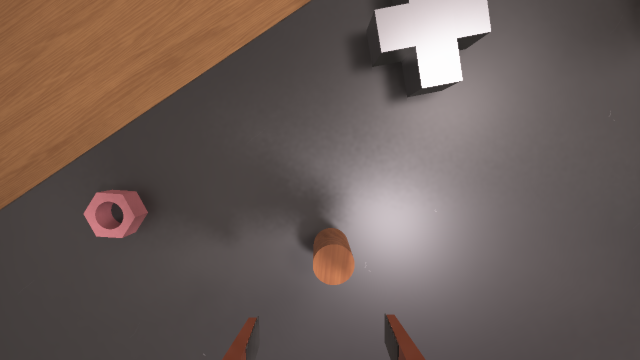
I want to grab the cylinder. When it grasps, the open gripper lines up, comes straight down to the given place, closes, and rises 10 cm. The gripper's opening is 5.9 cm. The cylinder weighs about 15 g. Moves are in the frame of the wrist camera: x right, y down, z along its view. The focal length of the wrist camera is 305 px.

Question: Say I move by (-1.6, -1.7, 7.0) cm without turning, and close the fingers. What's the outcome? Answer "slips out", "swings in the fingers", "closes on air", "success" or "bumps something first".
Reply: bumps something first
